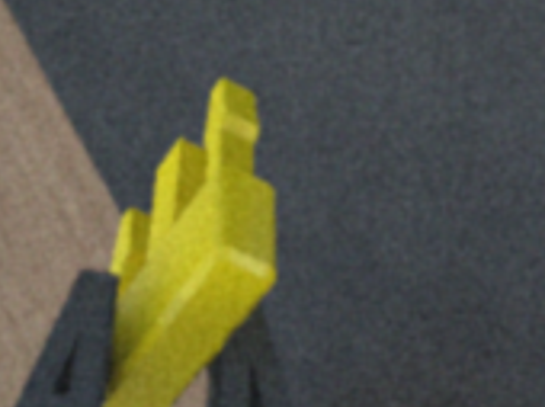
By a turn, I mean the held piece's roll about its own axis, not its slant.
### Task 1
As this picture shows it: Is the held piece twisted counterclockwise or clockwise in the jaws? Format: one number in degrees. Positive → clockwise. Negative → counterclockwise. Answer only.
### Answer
23
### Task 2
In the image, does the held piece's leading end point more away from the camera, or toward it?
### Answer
Away
